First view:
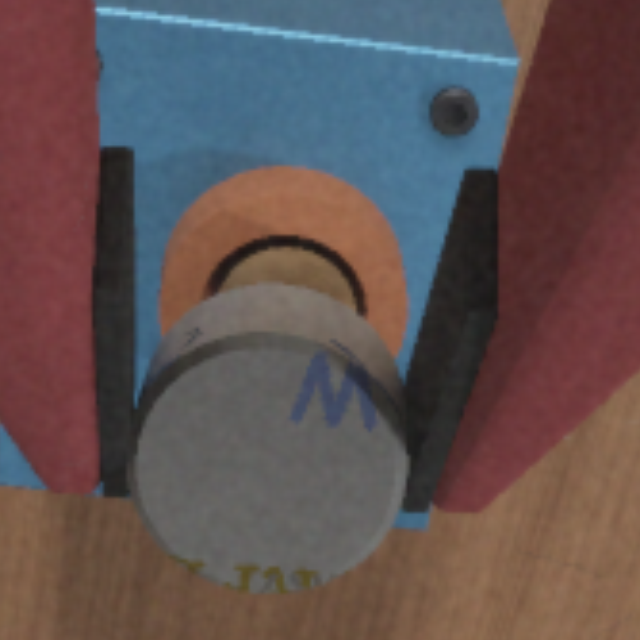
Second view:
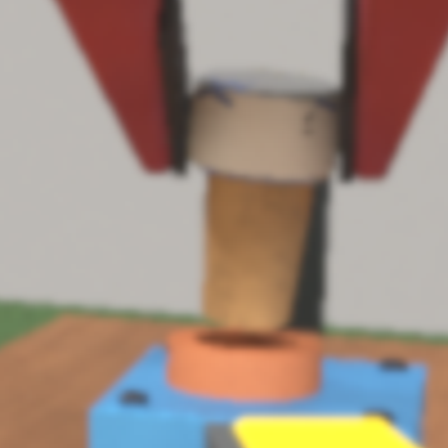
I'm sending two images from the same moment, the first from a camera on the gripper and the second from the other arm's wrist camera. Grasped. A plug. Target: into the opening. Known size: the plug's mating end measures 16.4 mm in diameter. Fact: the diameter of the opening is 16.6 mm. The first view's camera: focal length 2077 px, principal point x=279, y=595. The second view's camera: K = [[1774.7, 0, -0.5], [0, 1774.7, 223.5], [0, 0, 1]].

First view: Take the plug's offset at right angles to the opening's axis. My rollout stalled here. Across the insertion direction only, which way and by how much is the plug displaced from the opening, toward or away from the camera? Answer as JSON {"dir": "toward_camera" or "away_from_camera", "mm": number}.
{"dir": "toward_camera", "mm": 2}

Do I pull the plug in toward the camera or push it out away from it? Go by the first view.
Push it out away from the camera, 2 mm.

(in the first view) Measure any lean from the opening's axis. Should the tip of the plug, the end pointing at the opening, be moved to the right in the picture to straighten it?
No

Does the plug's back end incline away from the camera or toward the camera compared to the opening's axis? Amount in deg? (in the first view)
toward, 7°

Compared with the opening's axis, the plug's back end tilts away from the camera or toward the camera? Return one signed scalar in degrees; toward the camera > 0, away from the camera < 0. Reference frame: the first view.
7
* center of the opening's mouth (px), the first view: x=283, y=312
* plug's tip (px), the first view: x=286, y=316
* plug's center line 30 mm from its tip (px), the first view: x=270, y=433
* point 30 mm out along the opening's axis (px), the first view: x=287, y=463
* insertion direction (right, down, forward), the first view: [-0.01, -0.55, 0.84]
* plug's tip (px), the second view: x=245, y=316
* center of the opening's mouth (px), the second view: x=245, y=340
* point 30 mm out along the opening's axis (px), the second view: x=252, y=154
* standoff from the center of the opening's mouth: 4 mm
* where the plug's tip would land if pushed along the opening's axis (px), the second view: x=244, y=342
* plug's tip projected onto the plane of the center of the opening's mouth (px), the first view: x=285, y=297
